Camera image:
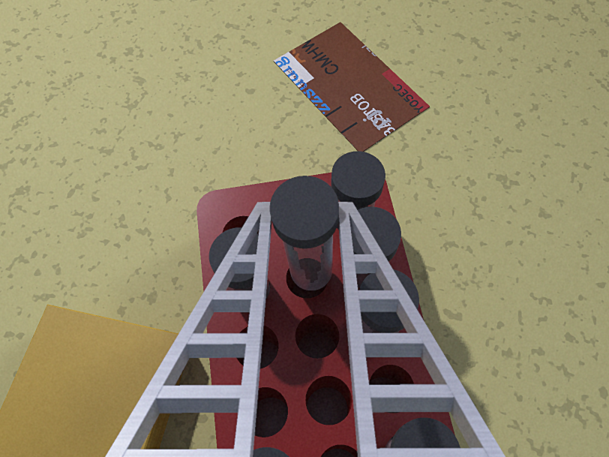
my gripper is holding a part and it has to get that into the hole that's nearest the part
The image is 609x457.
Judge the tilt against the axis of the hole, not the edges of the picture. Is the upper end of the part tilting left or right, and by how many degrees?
Left, 2 degrees

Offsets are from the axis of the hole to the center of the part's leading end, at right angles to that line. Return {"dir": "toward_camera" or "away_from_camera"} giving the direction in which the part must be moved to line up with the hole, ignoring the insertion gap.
{"dir": "toward_camera"}

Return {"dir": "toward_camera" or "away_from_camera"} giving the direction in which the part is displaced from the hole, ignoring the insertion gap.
{"dir": "away_from_camera"}

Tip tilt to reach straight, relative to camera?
4° toward the camera.
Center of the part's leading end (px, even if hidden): (311, 270)
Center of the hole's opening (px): (306, 277)
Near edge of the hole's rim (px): (307, 298)
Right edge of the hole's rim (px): (327, 277)
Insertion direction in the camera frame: [0.01, 0.46, 0.89]
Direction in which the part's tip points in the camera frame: [0.04, 0.40, 0.92]
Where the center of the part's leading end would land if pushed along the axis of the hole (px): (311, 276)
